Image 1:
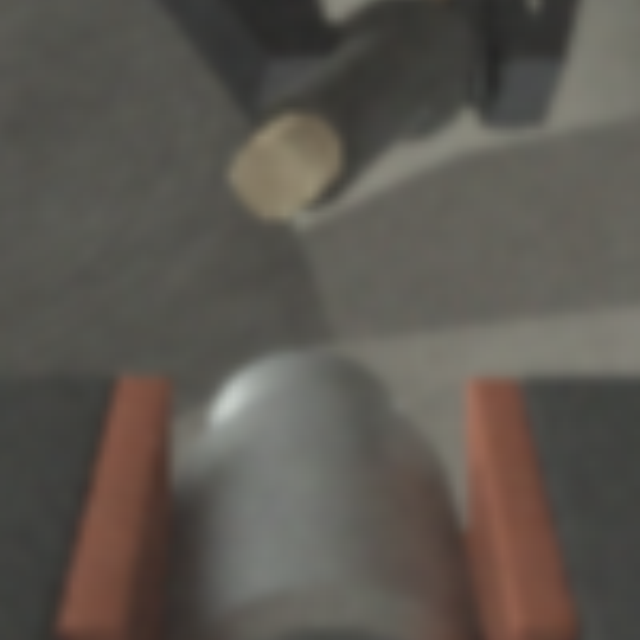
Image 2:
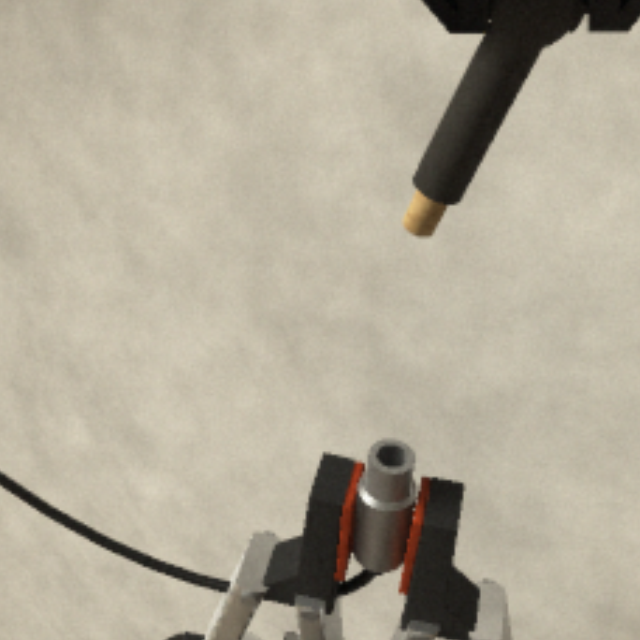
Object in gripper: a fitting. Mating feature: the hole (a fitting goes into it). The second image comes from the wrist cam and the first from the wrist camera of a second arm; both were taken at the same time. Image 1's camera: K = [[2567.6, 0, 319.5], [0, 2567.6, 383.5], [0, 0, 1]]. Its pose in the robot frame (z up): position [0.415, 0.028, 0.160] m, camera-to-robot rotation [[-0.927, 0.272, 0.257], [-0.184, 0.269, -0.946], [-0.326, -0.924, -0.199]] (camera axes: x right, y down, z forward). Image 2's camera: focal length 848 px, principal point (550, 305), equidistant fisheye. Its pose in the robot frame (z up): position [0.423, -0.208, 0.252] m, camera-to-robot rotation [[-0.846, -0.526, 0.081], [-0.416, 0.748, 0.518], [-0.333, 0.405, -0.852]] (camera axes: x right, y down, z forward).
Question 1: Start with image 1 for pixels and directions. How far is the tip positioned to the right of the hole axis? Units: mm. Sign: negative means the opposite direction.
-1.3

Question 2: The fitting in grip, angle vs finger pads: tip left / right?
left

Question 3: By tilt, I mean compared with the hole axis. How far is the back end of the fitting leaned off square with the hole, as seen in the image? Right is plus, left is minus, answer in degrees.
15°

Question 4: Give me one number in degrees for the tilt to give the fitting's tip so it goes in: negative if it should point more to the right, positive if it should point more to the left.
-15°

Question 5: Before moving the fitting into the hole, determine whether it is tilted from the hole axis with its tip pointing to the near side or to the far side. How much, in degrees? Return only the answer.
near side, 1°
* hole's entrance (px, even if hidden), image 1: (309, 446)
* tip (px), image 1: (273, 178)
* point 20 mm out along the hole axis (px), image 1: (301, 326)
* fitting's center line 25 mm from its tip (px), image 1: (355, 107)
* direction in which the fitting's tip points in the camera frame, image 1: [-0.23, 0.29, -0.93]
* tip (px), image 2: (417, 227)
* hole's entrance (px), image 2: (392, 456)
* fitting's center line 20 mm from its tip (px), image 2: (469, 125)
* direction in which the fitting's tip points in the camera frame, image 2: [-0.46, 0.71, 0.53]
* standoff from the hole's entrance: 54.2 mm
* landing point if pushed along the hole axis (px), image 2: (385, 455)
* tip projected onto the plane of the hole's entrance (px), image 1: (280, 439)
